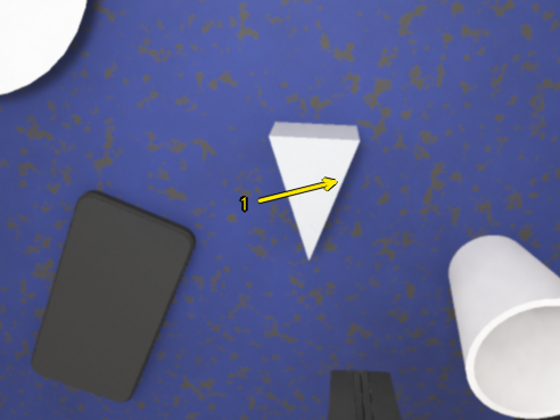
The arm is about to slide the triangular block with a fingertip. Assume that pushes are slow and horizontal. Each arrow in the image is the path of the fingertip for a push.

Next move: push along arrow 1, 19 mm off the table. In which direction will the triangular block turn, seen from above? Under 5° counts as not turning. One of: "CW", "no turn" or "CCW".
CCW
